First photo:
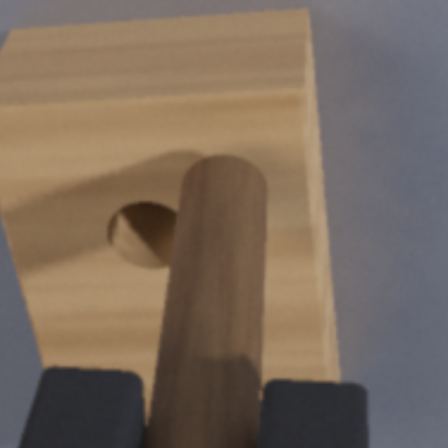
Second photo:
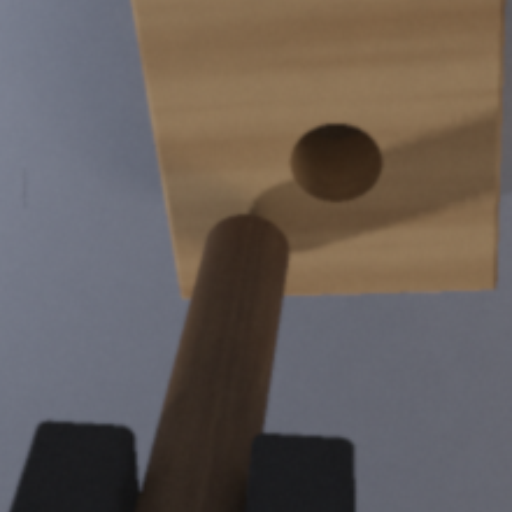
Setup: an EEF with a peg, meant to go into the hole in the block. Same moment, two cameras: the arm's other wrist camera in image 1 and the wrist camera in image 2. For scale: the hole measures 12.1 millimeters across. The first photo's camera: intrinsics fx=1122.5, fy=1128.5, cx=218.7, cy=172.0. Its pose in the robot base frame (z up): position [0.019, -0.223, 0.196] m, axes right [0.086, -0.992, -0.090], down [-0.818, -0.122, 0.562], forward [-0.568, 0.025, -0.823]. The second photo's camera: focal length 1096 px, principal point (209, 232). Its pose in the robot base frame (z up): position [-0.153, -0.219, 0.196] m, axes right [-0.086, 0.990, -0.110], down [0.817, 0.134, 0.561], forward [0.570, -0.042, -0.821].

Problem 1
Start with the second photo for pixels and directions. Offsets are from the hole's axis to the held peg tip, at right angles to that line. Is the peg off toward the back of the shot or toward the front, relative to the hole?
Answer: Toward the back

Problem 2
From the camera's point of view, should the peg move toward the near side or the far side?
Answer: Toward the near side.

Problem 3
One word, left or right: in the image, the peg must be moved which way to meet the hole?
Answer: right

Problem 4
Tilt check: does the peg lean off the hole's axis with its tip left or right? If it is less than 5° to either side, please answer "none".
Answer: none

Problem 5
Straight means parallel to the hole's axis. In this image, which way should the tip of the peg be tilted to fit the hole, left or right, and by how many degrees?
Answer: Left, 2.0 degrees
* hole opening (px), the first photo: (149, 236)
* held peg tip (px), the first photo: (224, 190)
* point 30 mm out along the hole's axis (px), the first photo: (113, 388)
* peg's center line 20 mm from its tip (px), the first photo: (215, 289)
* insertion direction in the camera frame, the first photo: [0.09, -0.56, 0.82]
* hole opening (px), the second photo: (336, 163)
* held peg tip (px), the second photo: (247, 249)
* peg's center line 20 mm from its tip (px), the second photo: (227, 345)
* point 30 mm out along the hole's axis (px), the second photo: (331, 303)
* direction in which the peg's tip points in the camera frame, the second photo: [0.15, -0.56, 0.82]
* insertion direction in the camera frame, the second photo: [0.11, -0.56, 0.82]
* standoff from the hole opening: 4 mm
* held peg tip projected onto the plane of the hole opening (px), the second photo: (250, 231)
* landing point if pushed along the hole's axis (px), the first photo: (227, 171)

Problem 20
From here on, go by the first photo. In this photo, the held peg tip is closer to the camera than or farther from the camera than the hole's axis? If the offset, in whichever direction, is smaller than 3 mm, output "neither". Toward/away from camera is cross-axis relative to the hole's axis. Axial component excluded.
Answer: closer

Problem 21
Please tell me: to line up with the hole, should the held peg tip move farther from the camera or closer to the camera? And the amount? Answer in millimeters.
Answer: 13 mm farther
